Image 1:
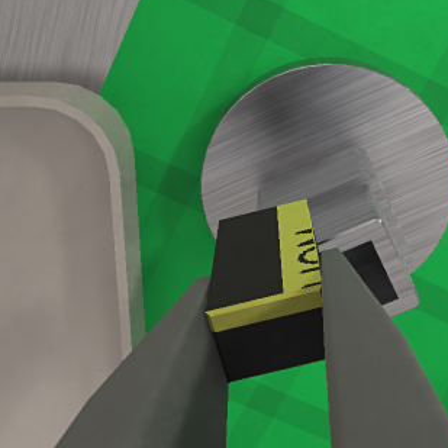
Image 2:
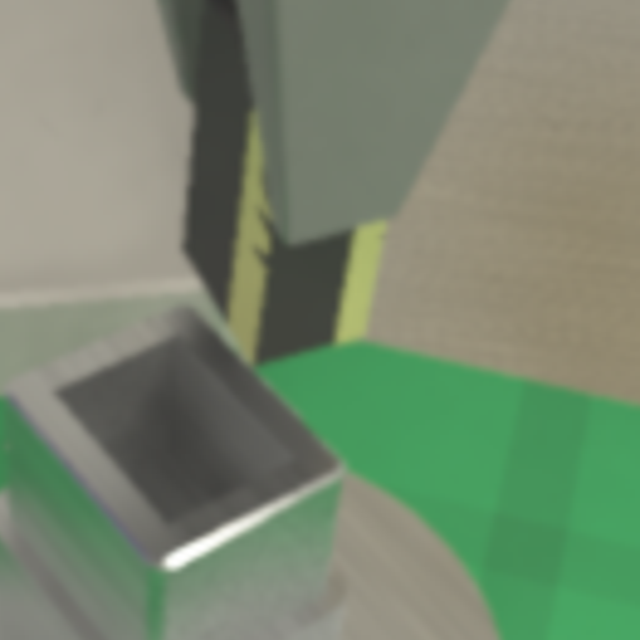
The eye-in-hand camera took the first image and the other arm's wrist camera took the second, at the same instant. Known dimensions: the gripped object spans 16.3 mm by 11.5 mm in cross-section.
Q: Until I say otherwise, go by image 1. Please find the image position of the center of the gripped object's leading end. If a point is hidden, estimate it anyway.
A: (269, 236)

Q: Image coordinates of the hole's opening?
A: (340, 287)

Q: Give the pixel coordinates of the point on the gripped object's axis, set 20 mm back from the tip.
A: (272, 293)

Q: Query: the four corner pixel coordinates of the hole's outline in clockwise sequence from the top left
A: (282, 277), (371, 240), (398, 298), (311, 333)

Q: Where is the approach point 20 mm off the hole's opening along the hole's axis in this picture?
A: (352, 353)

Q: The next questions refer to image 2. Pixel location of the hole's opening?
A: (172, 424)

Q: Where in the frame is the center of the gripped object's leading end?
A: (270, 296)

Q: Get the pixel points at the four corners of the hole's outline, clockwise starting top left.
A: (51, 391), (177, 333), (296, 458), (167, 525)

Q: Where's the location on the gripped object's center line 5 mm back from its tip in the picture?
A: (276, 258)

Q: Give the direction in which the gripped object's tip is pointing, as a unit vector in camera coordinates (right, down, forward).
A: [-0.13, 0.69, 0.71]

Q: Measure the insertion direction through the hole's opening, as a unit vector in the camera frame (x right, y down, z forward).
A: [-0.10, 0.72, 0.69]

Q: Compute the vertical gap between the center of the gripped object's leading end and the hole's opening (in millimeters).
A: 1.6

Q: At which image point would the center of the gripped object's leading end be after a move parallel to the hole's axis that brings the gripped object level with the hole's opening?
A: (269, 308)

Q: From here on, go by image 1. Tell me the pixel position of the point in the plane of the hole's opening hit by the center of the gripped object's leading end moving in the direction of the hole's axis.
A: (270, 232)

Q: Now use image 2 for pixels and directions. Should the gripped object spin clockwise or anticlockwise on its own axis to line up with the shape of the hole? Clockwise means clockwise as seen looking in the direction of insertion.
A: Anticlockwise

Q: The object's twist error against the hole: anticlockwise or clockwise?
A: The twist error is clockwise.

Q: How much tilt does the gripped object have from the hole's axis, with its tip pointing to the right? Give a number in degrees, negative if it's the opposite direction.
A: -1

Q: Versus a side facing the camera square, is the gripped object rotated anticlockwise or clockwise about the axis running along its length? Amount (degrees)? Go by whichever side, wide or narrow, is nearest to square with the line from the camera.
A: 31° anticlockwise

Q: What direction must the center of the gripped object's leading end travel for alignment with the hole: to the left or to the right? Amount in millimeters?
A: 8.0 mm left

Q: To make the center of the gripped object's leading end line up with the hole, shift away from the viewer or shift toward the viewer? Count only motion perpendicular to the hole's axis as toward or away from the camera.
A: Toward

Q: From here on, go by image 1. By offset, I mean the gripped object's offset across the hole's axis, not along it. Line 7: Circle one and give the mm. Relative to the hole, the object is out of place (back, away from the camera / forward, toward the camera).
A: Forward, toward the camera, 12.5 mm
